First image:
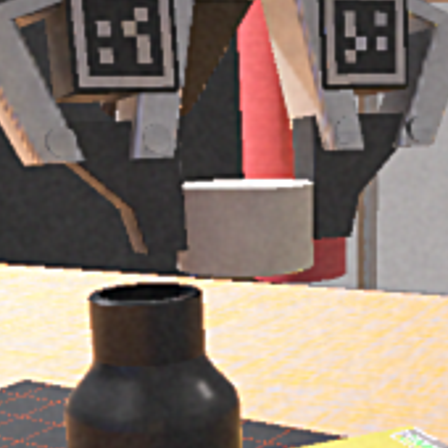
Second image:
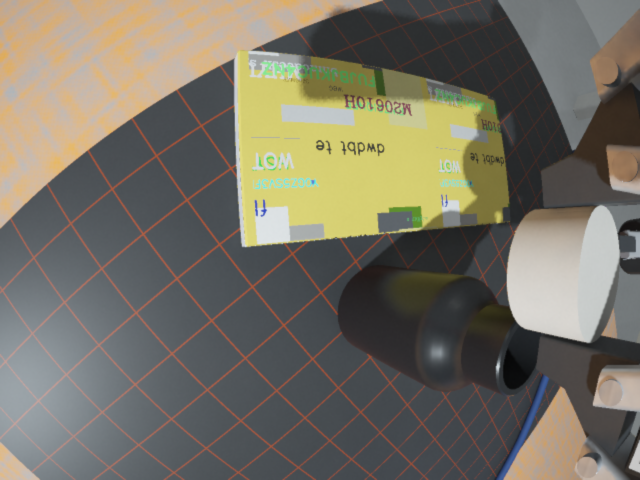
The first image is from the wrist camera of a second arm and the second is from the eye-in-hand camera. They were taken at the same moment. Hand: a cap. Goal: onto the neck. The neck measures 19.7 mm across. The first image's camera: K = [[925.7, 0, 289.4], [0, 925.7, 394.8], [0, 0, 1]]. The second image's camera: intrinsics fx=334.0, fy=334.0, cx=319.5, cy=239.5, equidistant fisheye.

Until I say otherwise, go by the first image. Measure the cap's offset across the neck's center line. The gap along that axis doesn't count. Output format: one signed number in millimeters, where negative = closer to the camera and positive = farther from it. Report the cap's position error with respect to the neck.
7
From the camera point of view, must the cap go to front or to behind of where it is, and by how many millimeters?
To front, 7 mm
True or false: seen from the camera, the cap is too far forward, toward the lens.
False
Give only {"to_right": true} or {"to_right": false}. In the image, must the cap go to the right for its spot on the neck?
{"to_right": false}
